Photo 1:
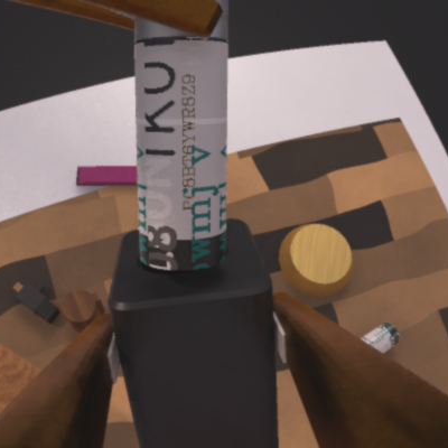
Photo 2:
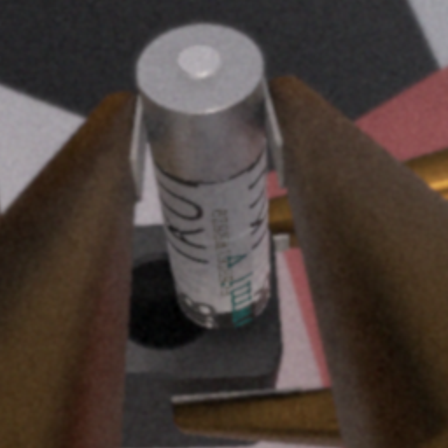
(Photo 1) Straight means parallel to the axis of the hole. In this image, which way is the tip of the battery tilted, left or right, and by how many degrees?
Left, 6.2 degrees

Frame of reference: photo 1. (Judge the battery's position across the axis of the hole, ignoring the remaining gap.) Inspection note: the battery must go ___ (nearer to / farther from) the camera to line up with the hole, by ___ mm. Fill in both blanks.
Farther from, 13.9 mm

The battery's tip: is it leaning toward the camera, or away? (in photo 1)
toward

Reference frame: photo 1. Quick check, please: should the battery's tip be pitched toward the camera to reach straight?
No
